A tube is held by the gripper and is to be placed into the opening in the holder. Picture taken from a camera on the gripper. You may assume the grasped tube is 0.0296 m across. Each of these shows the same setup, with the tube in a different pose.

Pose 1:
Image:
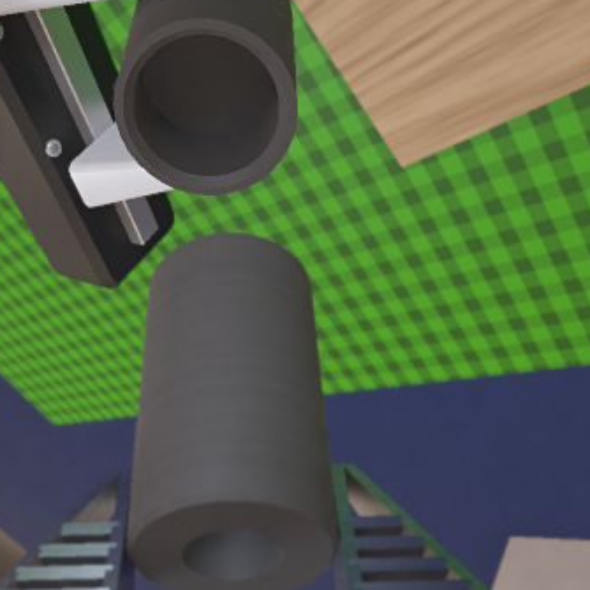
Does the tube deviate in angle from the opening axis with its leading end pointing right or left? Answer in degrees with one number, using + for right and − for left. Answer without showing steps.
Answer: -2
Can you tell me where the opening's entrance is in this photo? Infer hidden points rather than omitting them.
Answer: [205, 114]
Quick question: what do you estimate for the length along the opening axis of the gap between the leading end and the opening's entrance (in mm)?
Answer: 62.1

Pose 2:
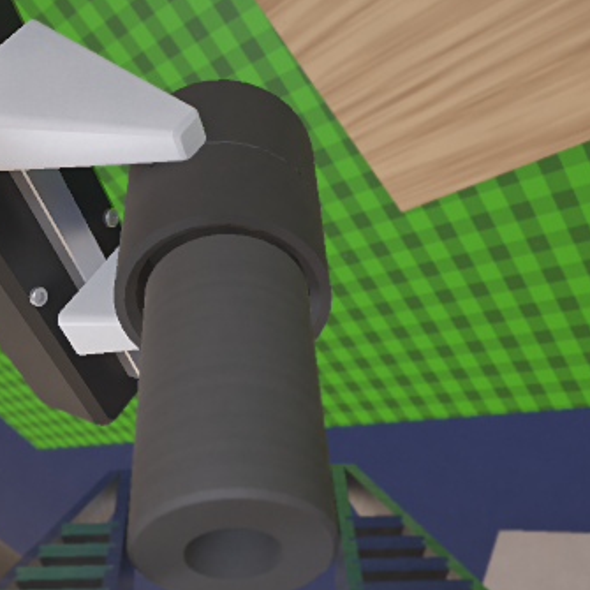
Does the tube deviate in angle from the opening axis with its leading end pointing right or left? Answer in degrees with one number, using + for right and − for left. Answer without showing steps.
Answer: -1
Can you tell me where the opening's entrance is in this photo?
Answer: [223, 305]
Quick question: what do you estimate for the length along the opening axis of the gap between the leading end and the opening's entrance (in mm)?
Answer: 6.9

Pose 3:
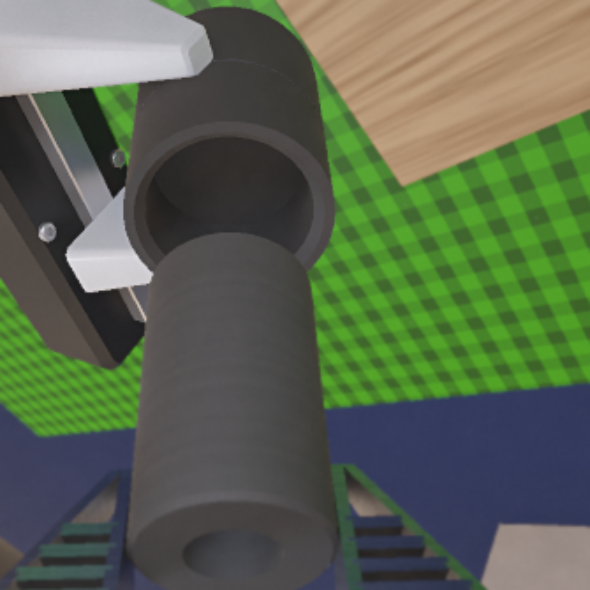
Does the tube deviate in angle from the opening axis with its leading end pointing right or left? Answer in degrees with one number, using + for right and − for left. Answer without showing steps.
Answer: 0
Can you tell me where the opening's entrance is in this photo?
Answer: [229, 220]
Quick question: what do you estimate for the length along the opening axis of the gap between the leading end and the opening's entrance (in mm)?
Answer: 23.4

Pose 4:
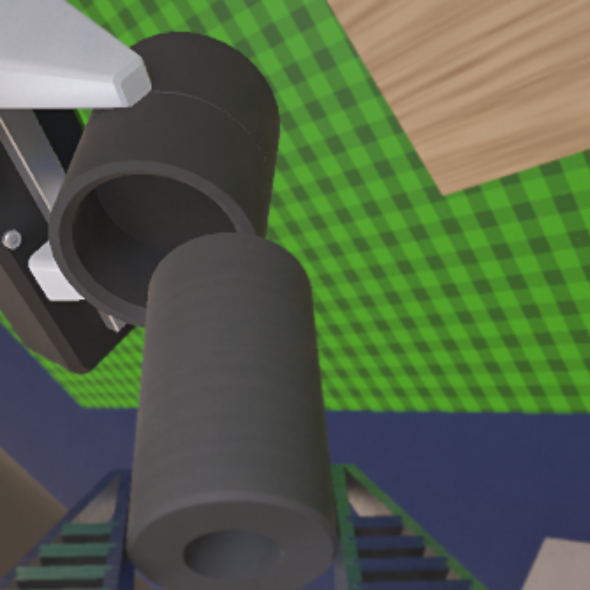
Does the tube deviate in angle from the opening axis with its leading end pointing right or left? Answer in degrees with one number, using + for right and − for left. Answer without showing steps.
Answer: -7
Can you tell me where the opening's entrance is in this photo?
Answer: [155, 255]
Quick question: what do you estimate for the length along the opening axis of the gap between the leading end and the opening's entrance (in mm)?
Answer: 14.6

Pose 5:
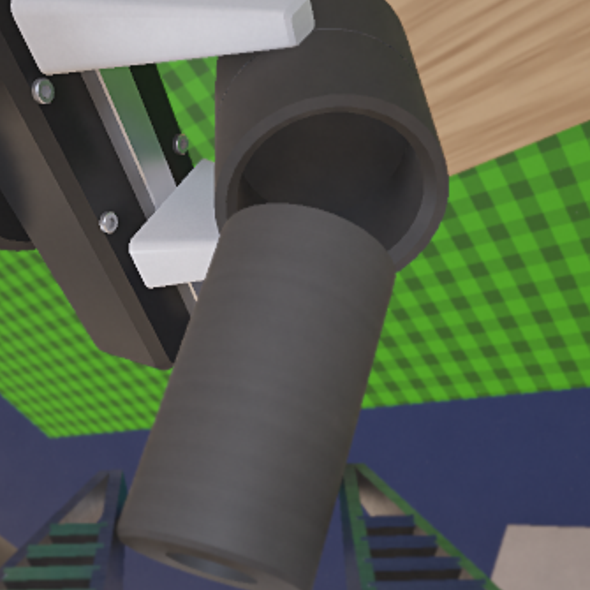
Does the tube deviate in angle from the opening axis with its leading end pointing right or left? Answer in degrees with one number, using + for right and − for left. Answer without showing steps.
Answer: 21
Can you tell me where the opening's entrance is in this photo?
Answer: [330, 206]
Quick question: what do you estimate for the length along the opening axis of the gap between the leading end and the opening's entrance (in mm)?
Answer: 17.6

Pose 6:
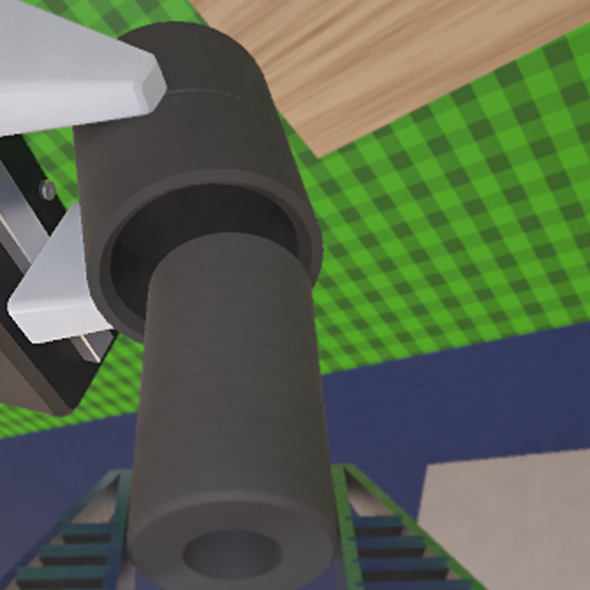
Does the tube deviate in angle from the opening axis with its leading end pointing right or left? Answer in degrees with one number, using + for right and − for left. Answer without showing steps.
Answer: 9
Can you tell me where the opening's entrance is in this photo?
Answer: [207, 272]
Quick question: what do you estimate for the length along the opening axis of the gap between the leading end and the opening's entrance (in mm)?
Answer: 2.7

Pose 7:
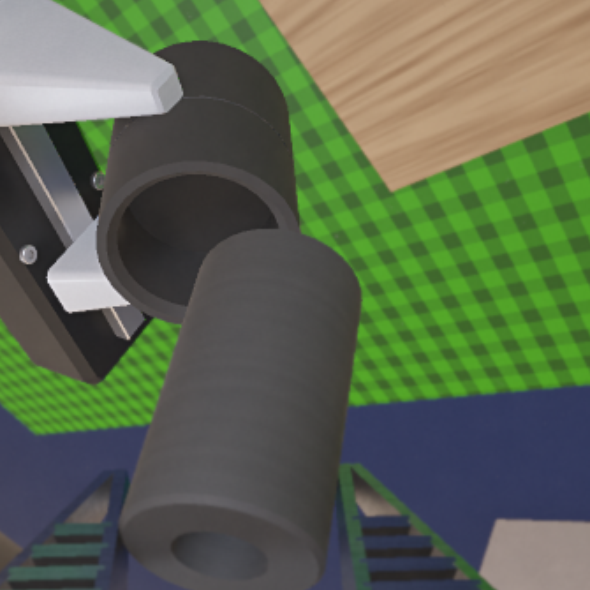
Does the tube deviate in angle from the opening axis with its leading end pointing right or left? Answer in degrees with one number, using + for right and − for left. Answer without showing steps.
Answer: 12
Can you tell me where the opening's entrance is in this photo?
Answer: [199, 252]
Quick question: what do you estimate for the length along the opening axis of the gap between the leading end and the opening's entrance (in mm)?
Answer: 23.3
